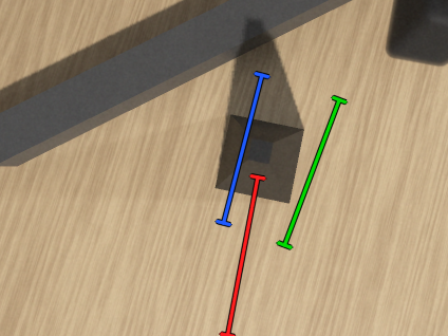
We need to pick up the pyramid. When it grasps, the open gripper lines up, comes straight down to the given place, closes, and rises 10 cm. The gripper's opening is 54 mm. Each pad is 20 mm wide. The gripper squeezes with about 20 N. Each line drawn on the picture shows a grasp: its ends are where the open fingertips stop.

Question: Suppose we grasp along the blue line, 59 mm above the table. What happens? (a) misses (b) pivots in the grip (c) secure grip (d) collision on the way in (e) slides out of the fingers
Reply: c
